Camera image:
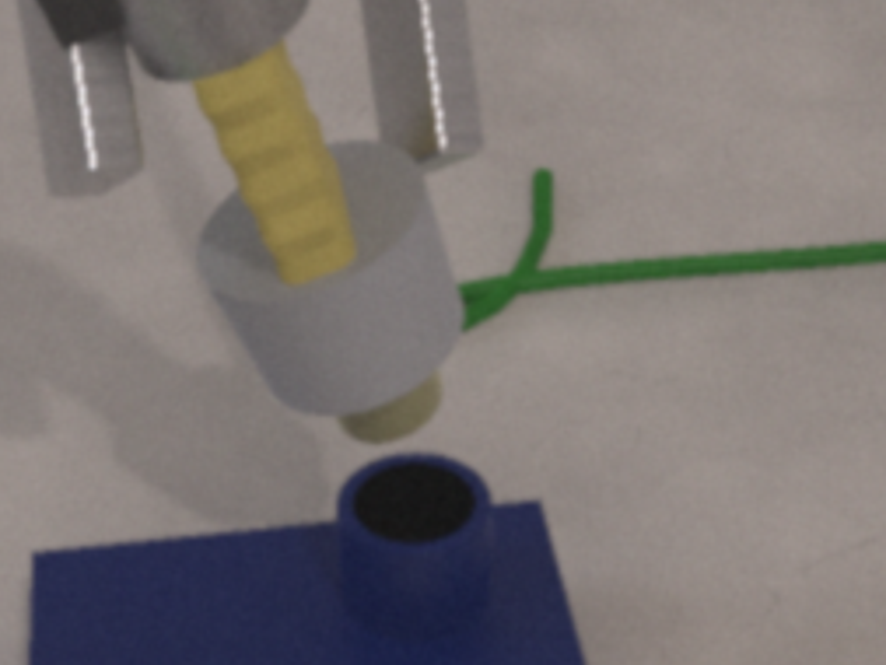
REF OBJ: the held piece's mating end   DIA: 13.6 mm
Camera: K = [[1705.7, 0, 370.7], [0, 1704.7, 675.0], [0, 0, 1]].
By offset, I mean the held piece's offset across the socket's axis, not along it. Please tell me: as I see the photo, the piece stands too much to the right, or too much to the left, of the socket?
Too much to the left
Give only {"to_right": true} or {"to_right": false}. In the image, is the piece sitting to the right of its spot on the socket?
{"to_right": false}
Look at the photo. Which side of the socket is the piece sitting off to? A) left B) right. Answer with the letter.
A
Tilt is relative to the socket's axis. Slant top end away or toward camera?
away
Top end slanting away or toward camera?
toward
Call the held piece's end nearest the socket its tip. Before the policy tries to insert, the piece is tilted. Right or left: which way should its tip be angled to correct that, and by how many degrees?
Left, 17 degrees
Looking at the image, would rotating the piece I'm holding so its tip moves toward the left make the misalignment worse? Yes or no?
No
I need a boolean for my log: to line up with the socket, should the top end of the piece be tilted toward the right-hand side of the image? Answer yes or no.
yes
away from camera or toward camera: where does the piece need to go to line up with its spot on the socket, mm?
toward camera, 4 mm
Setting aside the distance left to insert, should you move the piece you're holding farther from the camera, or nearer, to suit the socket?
Nearer
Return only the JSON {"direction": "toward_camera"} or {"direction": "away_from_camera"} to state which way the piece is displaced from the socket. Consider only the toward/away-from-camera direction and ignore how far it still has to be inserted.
{"direction": "away_from_camera"}
